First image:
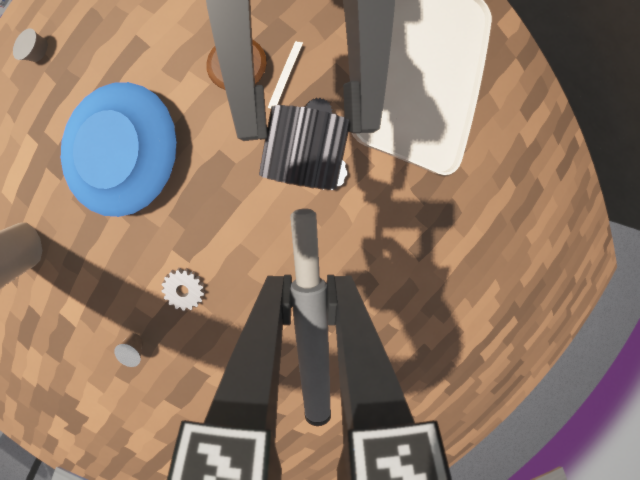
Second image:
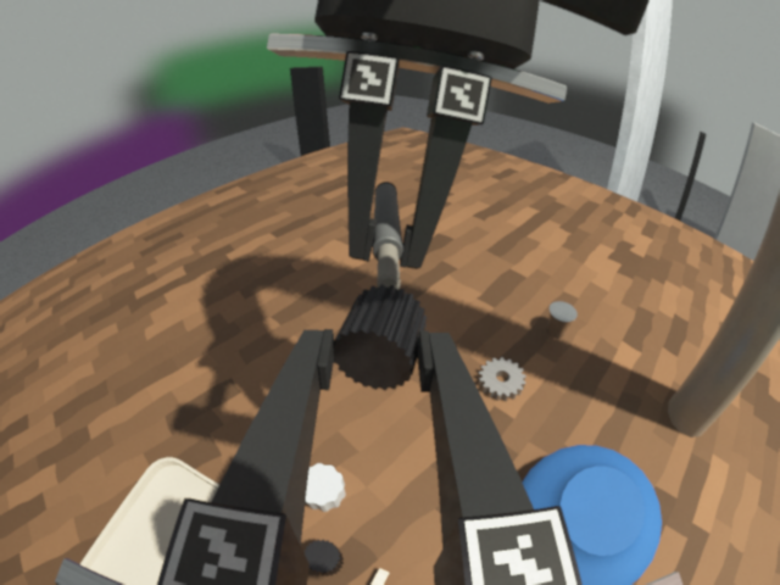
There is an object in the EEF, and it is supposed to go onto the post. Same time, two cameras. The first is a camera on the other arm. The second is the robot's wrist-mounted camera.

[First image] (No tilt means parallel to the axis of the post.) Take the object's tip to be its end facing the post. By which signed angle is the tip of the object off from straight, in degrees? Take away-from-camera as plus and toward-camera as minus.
-5°
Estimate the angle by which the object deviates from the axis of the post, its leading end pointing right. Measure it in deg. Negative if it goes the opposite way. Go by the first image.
-15
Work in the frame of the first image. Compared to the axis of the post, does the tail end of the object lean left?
no
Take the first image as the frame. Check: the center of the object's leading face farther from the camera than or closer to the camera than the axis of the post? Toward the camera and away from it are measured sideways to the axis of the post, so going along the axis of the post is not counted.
farther
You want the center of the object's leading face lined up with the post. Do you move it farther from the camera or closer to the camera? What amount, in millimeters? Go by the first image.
closer, 5.9 mm
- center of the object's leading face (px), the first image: [297, 180]
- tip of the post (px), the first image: [303, 211]
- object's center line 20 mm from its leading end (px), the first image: [310, 114]
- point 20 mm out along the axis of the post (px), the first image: [298, 140]
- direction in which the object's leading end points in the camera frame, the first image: [-0.19, 0.94, 0.28]
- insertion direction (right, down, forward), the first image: [0.06, 0.92, 0.38]
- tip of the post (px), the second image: [388, 285]
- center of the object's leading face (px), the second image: [389, 315]
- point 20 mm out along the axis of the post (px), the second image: [389, 325]
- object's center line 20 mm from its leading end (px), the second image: [371, 362]
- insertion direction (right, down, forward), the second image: [0.01, -0.55, 0.84]
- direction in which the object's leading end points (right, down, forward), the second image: [0.27, -0.58, 0.77]
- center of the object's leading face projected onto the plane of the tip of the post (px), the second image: [389, 301]
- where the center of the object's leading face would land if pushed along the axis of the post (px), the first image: [299, 205]
